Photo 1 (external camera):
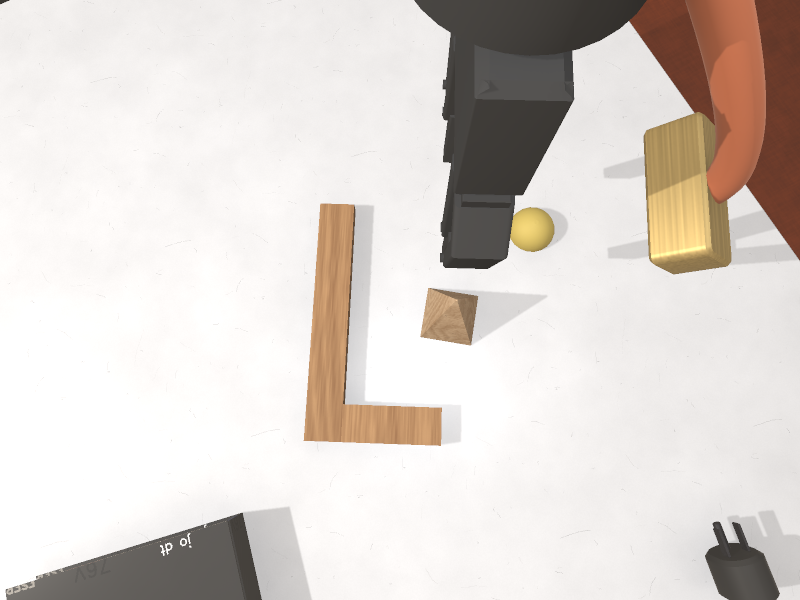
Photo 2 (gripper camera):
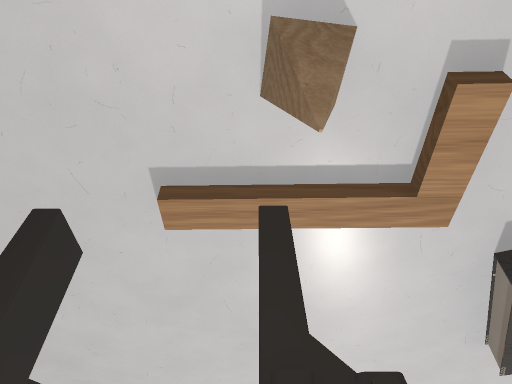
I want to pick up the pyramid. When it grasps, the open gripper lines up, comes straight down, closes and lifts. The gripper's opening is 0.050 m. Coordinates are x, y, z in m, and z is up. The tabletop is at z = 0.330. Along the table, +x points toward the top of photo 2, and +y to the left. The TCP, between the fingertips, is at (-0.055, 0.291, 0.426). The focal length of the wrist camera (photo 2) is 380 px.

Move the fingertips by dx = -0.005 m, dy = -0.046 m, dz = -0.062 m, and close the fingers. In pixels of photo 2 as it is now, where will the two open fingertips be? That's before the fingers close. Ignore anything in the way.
(248, 123) and (375, 121)

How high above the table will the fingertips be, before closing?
0.035 m

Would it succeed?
Yes.

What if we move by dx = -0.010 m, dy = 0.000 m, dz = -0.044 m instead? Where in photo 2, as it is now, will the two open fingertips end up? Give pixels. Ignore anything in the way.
(124, 162) and (258, 160)

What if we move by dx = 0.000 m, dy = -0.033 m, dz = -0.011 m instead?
(200, 203) and (374, 201)

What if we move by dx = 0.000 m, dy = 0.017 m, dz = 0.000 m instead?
(9, 232) and (195, 229)

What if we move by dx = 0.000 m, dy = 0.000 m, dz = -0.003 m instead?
(76, 224) and (259, 221)

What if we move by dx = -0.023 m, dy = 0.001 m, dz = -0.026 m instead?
(117, 220) and (256, 218)

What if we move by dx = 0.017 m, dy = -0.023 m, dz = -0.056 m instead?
(182, 78) and (326, 75)

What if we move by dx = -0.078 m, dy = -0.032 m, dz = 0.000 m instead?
(214, 360) and (338, 360)
